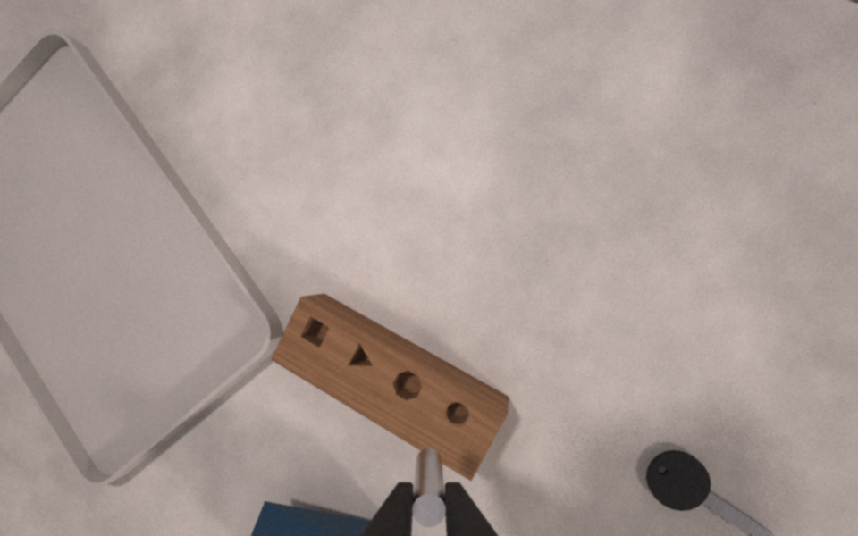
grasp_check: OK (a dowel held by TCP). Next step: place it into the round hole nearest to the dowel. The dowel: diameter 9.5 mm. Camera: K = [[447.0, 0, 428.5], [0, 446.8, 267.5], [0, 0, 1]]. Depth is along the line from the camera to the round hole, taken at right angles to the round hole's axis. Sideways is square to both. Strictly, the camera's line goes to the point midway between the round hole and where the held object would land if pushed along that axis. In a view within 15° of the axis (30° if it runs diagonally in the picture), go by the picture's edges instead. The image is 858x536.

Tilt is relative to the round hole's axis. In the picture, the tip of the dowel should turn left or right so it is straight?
right
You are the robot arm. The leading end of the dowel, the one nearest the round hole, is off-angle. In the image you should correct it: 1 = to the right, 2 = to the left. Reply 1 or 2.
1
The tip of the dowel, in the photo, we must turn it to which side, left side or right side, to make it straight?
right
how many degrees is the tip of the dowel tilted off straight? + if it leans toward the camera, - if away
-5°
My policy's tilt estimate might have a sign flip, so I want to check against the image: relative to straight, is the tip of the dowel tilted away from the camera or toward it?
The tip is tilted away from the camera.
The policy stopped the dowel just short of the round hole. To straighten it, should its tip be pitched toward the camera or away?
Its tip should be pitched toward the camera.
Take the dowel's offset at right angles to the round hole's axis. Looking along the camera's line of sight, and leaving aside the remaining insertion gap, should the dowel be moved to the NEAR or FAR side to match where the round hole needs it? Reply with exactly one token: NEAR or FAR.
NEAR
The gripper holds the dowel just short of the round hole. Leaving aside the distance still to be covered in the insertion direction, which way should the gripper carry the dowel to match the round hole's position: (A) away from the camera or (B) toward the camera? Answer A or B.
B
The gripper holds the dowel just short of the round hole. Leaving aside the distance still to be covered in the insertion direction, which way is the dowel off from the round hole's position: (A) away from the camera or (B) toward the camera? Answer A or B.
A
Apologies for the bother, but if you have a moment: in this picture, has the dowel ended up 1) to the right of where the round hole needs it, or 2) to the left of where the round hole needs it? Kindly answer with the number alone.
2
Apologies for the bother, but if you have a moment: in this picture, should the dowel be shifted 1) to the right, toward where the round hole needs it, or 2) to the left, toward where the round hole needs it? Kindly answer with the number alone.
1
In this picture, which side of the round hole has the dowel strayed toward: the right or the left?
It has strayed toward the left.
